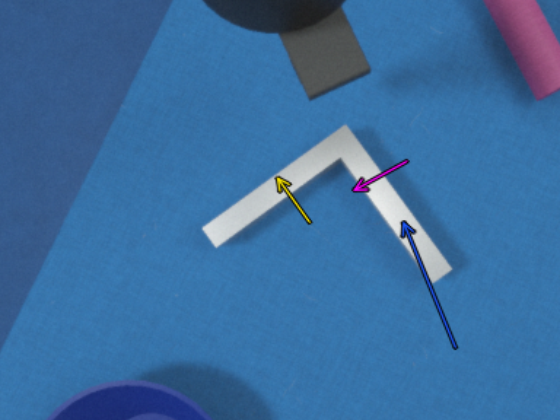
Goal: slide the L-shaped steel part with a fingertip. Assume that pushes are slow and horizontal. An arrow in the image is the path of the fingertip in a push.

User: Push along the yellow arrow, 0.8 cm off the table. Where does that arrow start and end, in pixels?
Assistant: From (309, 222) to (277, 178)

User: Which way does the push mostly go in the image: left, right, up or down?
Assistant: up

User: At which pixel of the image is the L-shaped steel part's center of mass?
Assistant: (335, 199)

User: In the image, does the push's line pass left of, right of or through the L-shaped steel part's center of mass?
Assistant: Left of it

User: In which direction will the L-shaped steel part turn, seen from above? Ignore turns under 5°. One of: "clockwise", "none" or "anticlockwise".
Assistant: clockwise
